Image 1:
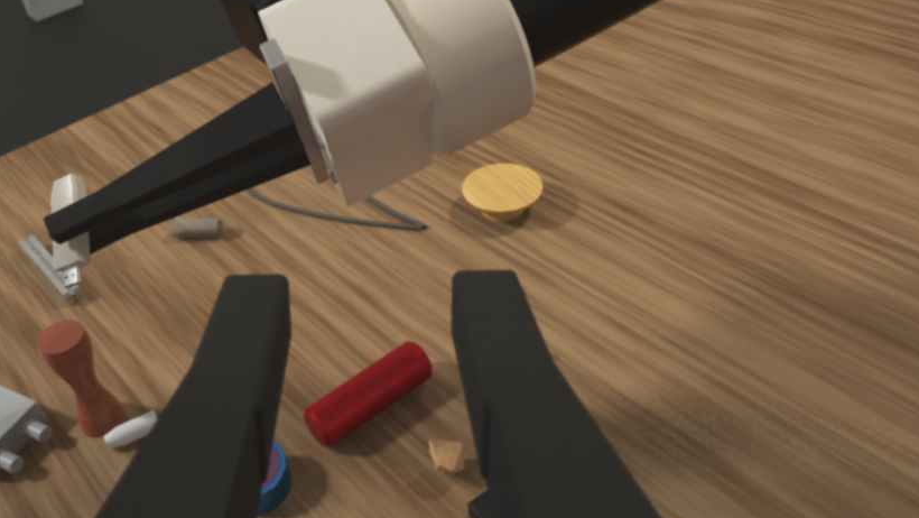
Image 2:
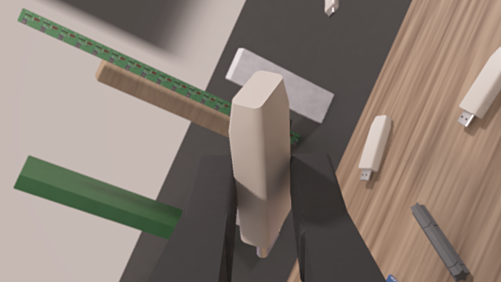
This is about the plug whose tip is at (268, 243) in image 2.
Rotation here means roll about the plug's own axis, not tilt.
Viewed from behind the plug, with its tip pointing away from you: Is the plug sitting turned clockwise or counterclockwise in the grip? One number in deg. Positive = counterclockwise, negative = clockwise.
-25.4

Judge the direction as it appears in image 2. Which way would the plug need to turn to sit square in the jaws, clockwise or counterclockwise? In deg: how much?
counterclockwise, 25.4 deg

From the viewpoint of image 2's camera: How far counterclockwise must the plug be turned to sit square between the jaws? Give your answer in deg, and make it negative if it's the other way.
+25.4
